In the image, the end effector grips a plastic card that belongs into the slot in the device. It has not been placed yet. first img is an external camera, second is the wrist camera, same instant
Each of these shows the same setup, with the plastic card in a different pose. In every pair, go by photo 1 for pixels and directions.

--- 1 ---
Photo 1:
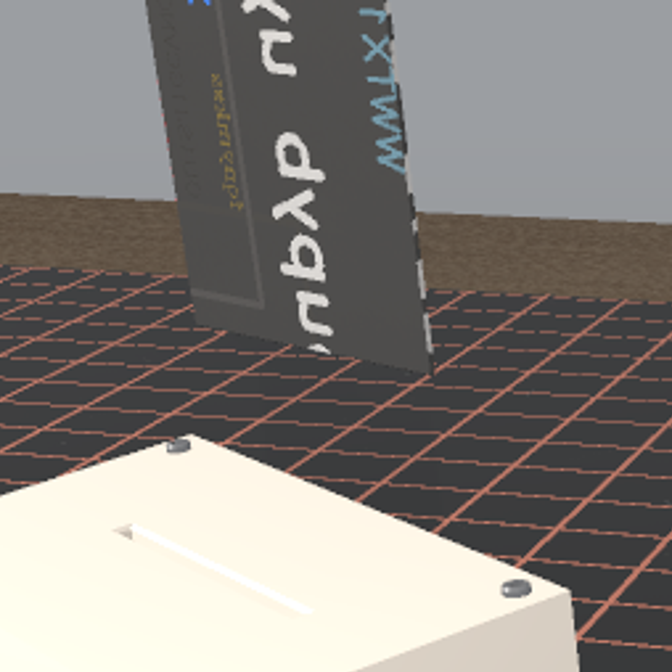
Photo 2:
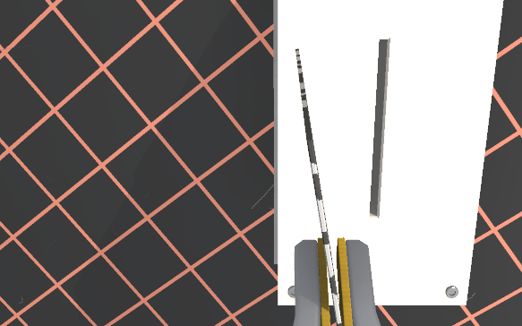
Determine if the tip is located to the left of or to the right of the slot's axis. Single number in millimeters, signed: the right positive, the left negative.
+20.6
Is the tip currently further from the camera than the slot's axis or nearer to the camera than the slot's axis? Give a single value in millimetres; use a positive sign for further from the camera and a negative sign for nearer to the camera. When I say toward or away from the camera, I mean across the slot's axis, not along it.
+6.3
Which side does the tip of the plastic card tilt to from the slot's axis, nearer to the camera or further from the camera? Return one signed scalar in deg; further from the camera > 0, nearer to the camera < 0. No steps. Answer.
+1
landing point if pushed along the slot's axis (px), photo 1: (337, 533)
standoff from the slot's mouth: 30.1 mm

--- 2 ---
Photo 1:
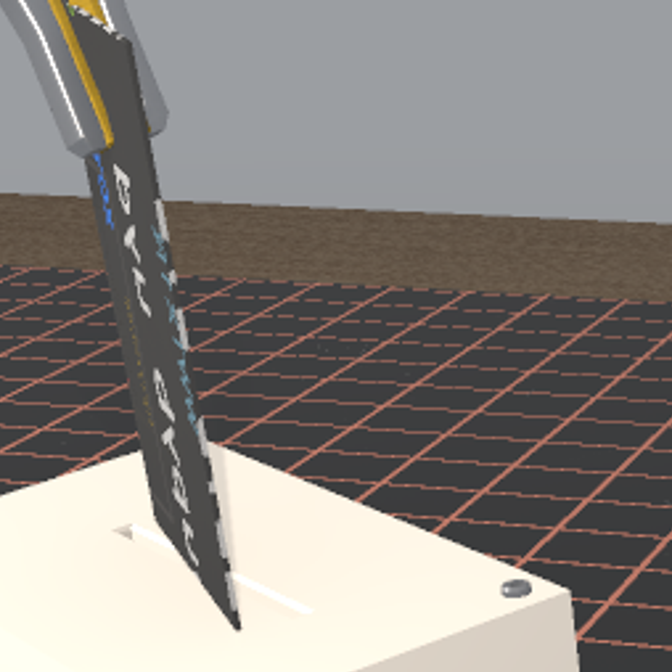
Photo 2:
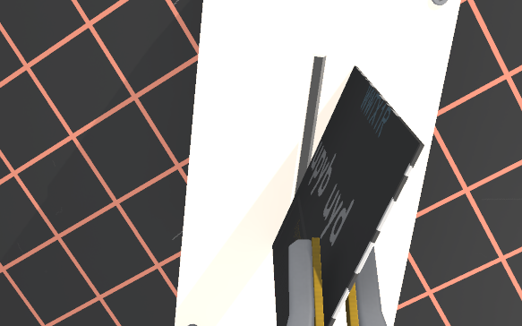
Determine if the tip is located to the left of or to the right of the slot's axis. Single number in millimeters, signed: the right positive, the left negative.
-1.8
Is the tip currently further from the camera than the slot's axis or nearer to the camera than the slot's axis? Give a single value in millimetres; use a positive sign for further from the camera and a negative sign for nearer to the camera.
-1.9
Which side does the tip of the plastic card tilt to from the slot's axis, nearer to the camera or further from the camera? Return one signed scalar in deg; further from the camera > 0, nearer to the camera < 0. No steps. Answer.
0
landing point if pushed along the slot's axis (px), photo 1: (196, 574)
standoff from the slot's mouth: 0.2 mm

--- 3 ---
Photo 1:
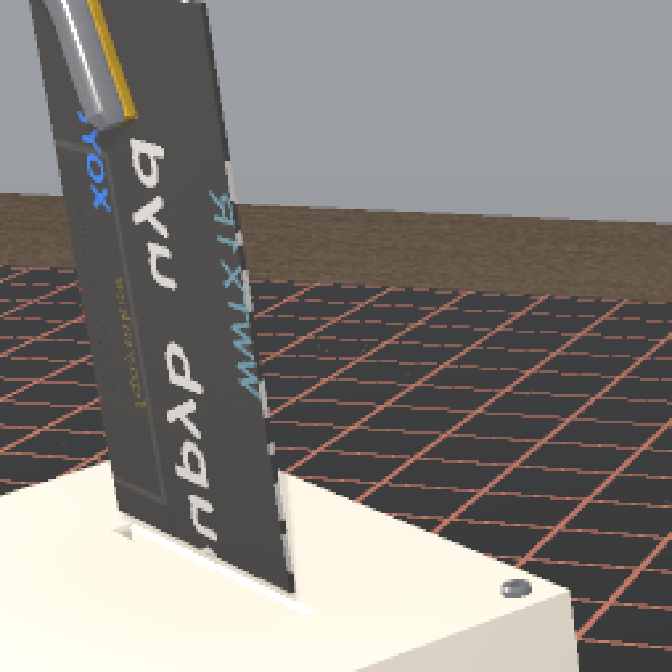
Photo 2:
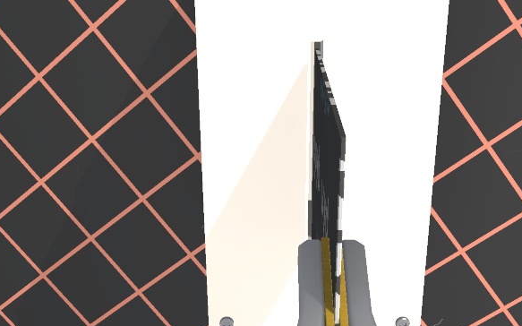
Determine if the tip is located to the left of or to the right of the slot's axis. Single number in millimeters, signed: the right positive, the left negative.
-0.3
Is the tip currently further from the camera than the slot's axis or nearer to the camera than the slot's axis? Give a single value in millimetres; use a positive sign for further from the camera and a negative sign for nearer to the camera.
+0.1
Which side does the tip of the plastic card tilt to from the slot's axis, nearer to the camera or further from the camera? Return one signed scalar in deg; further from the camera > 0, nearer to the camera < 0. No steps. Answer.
0
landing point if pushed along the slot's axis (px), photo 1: (206, 568)
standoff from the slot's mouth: 3.1 mm

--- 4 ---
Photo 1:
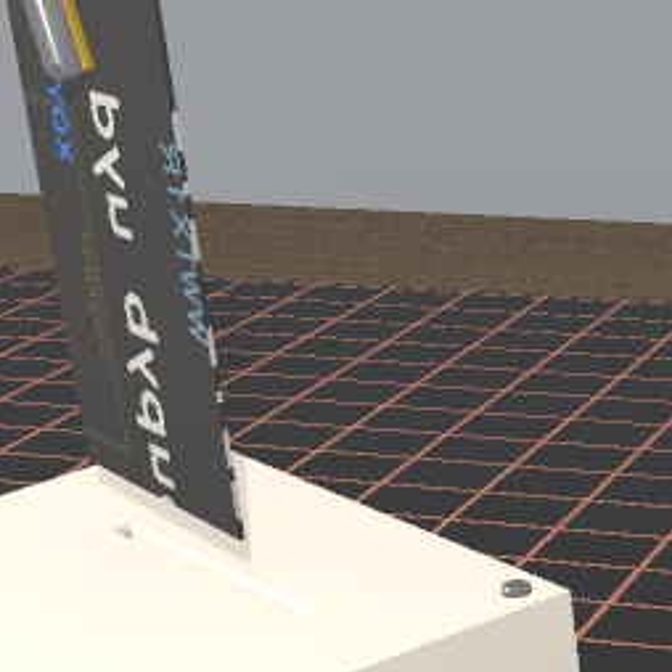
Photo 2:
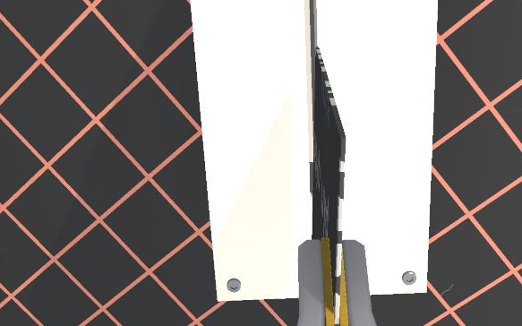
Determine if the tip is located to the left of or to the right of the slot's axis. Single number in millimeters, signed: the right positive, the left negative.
-5.0
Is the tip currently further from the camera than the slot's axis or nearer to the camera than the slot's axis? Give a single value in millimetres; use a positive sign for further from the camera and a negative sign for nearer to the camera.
+9.8
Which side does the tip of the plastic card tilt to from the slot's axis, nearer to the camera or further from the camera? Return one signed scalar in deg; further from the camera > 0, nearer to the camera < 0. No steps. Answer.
0
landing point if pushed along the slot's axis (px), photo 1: (172, 552)
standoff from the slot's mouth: 9.0 mm
